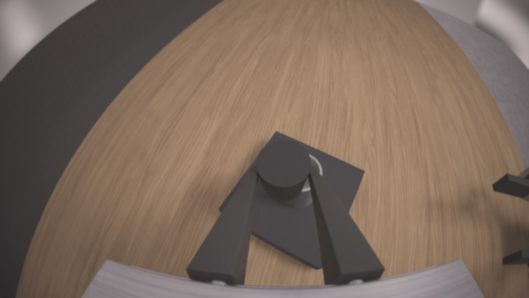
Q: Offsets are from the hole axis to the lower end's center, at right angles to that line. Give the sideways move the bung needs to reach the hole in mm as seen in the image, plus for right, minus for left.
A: +10 mm
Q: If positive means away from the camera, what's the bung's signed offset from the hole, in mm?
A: -16 mm
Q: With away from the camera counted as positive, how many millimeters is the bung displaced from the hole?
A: -16 mm
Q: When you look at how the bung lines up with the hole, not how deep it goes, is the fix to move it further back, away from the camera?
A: Yes
